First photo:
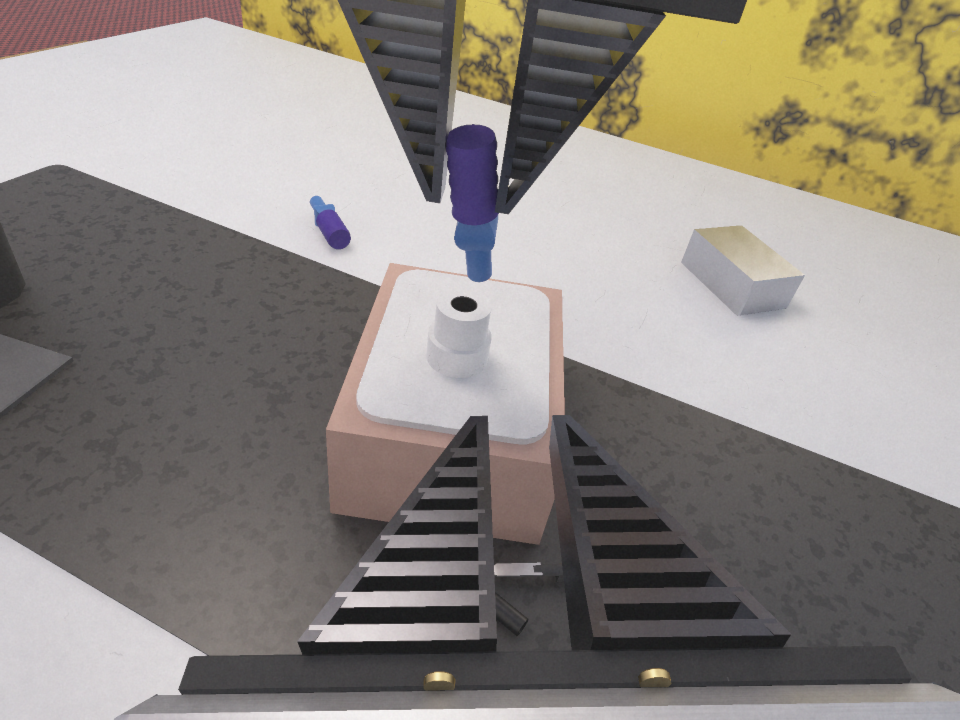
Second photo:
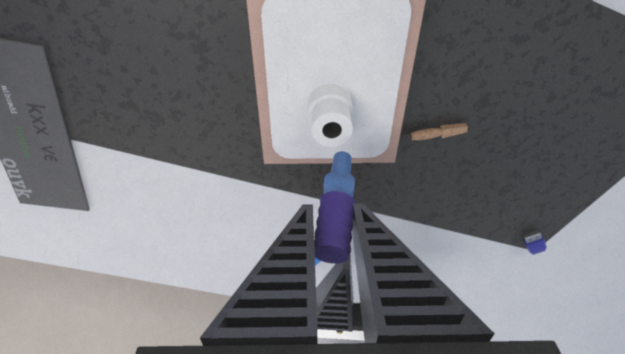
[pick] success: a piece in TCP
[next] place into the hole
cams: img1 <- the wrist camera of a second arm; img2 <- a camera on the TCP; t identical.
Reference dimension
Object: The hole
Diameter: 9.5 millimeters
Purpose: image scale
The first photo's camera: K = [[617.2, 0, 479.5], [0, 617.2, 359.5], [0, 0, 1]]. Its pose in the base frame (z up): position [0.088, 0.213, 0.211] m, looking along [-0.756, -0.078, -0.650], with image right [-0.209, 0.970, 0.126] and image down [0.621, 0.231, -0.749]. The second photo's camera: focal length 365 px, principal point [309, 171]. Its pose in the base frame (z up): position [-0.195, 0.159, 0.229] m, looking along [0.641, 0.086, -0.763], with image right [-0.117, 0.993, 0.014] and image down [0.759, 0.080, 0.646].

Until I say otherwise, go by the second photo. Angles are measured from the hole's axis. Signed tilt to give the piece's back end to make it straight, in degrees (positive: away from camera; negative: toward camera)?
-7°
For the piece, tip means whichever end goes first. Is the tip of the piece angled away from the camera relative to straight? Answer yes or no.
no
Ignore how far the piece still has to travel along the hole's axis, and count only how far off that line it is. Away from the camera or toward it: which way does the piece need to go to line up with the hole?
toward
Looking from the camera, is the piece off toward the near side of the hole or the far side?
Far side
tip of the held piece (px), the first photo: [479, 274]
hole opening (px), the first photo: [464, 304]
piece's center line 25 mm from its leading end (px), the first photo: [475, 213]
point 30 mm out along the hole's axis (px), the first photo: [473, 232]
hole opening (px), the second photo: [332, 130]
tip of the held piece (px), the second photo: [342, 157]
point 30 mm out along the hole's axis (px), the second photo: [336, 169]
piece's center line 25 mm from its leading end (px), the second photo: [337, 199]
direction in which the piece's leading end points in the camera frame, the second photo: [0.15, -0.75, 0.65]
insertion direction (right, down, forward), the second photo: [-0.01, -0.65, 0.76]
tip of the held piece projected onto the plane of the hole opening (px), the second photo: [339, 137]
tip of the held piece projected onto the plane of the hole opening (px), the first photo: [473, 312]
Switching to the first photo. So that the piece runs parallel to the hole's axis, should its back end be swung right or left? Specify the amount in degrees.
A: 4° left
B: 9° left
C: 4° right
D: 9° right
D
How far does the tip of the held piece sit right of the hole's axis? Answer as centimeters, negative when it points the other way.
0.40
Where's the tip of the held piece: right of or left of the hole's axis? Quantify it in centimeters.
0.40 cm right
